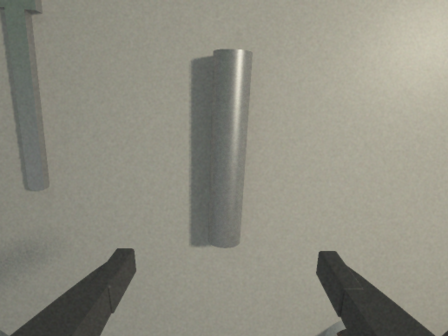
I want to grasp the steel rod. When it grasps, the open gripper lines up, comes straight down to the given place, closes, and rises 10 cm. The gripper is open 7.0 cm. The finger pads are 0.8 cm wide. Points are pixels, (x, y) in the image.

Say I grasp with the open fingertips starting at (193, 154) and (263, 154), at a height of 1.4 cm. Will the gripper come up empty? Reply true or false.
false
